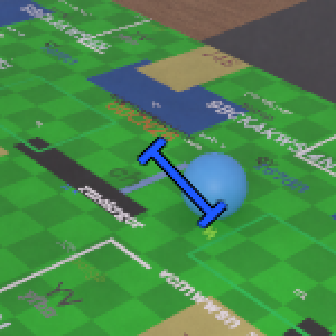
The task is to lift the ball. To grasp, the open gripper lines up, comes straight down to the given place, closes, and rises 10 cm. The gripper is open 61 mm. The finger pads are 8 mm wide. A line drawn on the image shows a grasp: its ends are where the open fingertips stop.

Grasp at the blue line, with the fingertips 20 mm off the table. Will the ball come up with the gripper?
No
